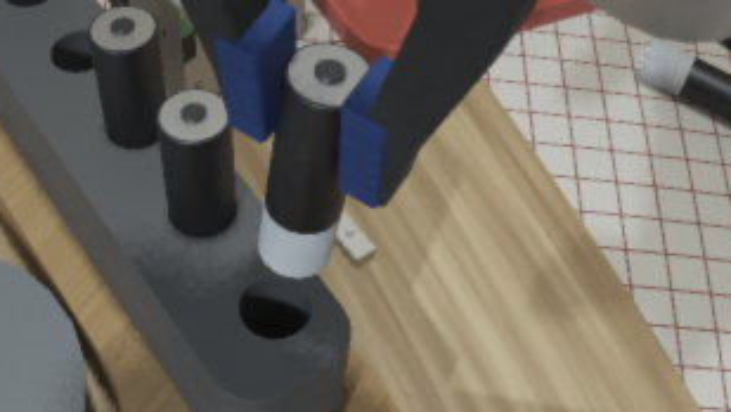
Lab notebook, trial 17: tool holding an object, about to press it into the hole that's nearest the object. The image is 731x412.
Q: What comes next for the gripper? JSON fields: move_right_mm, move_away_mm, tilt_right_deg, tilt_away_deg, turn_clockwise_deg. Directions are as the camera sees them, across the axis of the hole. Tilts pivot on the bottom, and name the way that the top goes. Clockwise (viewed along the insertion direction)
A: {"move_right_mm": -4.6, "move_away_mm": -8.6, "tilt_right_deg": -5, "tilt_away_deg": 2, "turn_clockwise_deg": 0}
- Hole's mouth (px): [275, 307]
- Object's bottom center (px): [295, 247]
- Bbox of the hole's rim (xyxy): [238, 276, 312, 339]
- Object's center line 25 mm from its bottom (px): [306, 188]
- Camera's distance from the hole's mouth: 27.9 cm
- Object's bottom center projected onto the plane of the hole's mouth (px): [293, 279]
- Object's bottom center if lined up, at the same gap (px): [275, 275]
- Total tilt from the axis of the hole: 5°
